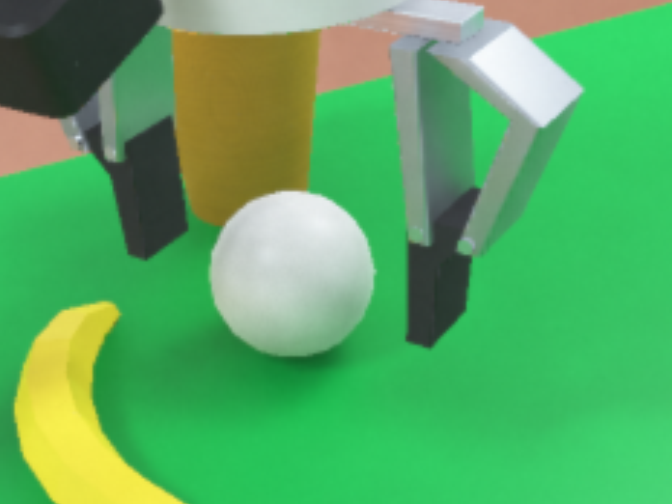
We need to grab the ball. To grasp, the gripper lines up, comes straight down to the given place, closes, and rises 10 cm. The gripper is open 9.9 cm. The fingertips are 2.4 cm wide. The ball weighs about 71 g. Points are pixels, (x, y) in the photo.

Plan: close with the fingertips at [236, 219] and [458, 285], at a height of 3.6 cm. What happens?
It's held firmly, and lifts cleanly.
